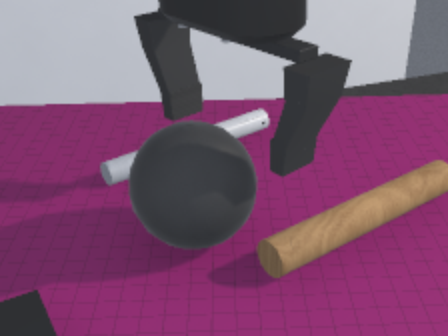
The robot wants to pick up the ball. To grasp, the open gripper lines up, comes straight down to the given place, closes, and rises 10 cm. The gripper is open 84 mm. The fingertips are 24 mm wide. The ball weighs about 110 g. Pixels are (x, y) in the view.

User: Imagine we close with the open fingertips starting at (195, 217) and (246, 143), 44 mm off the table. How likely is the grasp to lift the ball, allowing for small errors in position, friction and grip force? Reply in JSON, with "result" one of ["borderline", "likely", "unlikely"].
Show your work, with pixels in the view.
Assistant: Way in: clear.
The fingers overlap it by 27 mm from their tips.
Width at the pads: 66 mm
Once gripped, the pads press on it about 15° from head-on.
Weight: about 110 g
Center of mass: (193, 185), 18 mm horizontally from the middle of where it's gripped
The pads can hold that.
Answer: {"result": "likely"}
